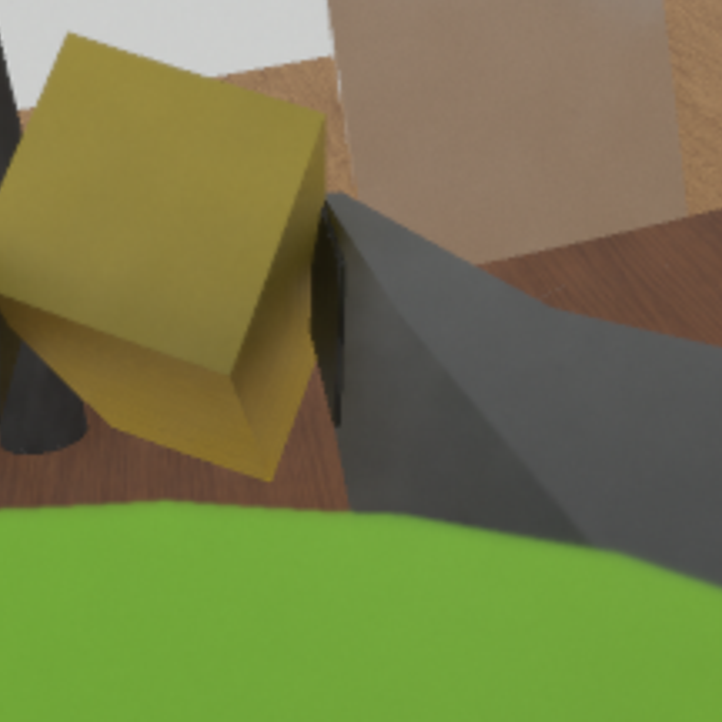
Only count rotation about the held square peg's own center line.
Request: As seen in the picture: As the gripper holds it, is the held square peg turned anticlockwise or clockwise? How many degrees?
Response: 20 degrees clockwise
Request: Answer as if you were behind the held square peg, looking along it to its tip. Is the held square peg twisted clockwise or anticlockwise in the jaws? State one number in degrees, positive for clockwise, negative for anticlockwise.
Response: 20
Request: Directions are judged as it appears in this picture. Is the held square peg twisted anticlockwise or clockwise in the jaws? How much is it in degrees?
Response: 20 degrees clockwise
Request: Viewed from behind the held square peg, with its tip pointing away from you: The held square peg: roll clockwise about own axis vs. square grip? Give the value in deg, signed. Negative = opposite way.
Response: 20
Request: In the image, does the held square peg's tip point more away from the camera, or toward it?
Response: away
